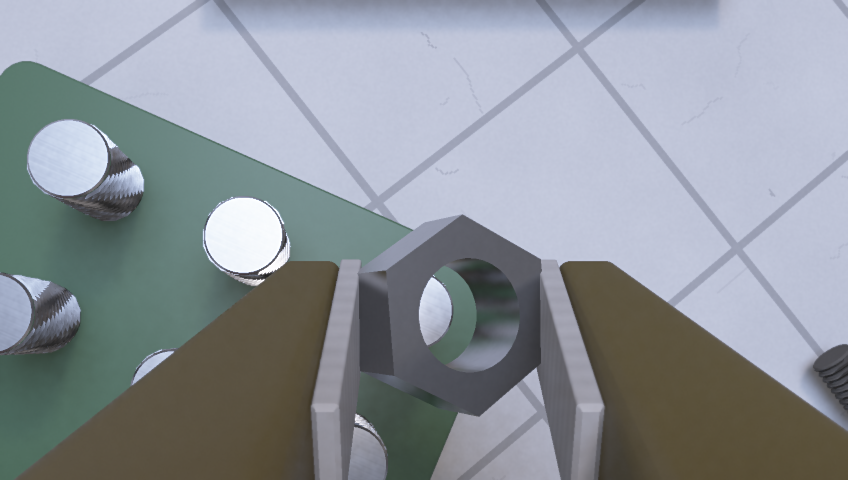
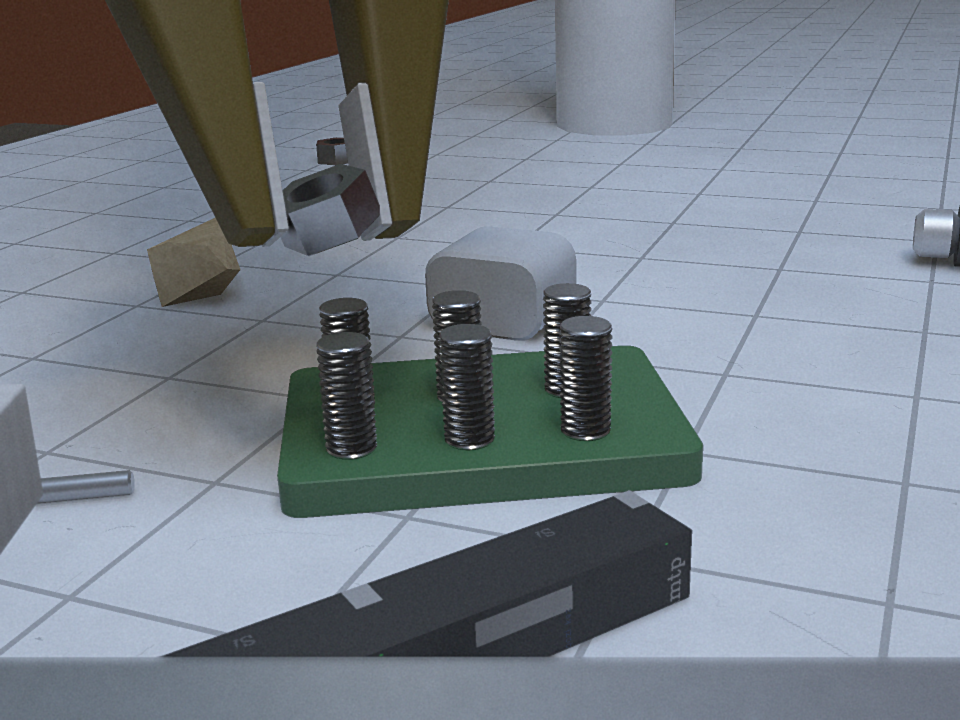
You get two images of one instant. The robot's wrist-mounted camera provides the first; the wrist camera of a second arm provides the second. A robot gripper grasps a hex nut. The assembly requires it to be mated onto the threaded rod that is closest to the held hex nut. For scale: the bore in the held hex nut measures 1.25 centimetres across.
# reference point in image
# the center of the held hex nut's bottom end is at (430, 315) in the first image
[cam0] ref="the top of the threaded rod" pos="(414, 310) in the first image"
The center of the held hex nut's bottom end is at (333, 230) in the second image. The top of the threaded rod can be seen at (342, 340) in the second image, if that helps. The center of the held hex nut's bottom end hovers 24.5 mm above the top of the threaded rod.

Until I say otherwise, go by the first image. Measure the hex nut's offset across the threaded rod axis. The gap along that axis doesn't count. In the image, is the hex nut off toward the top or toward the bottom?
Bottom
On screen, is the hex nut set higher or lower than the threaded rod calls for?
lower
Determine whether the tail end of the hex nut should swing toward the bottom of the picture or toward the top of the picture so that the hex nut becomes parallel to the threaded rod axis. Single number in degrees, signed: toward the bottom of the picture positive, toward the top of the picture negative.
-1
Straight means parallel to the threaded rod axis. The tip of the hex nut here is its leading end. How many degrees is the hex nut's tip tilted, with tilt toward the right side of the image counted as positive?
-19°
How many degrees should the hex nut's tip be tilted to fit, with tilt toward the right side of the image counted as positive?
19°
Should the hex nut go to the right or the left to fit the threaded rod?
It should go to the right.
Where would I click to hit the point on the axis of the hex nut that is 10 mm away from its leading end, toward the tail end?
(469, 314)
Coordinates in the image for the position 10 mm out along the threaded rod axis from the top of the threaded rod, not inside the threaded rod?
(422, 308)
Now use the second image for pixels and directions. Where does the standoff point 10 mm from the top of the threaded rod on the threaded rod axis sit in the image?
(338, 297)
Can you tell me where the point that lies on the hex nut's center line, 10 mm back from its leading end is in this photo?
(315, 188)
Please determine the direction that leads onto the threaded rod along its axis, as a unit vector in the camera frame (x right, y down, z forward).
[0.03, 0.93, 0.38]
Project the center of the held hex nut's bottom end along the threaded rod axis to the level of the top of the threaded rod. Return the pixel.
(343, 338)
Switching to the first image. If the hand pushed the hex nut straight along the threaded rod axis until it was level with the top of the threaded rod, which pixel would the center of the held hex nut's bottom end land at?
(410, 318)
